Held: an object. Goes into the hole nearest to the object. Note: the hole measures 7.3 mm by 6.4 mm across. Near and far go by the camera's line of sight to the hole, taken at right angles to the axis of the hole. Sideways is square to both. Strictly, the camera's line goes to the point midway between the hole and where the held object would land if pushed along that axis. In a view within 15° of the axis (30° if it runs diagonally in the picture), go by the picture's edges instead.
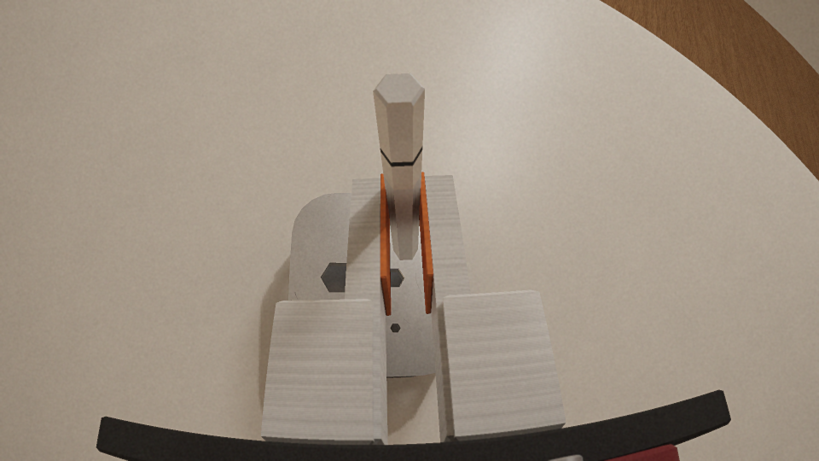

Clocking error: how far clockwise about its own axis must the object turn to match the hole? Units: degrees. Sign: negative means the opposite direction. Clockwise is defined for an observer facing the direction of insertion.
0
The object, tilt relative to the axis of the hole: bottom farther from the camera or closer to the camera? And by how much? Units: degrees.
farther, 4 degrees
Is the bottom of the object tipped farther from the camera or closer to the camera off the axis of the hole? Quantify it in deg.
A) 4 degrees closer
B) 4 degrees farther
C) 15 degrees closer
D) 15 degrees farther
B
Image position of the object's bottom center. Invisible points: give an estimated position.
x=405, y=250
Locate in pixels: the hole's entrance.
x=393, y=277
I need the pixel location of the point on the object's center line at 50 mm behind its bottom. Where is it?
x=401, y=156
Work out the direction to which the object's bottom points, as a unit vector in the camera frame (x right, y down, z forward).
[0.01, 0.36, 0.93]
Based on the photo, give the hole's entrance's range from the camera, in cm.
14.2 cm
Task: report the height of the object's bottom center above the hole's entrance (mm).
29.3 mm
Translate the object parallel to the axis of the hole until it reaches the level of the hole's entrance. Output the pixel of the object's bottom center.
x=393, y=277
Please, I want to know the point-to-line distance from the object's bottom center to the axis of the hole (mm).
0.1 mm
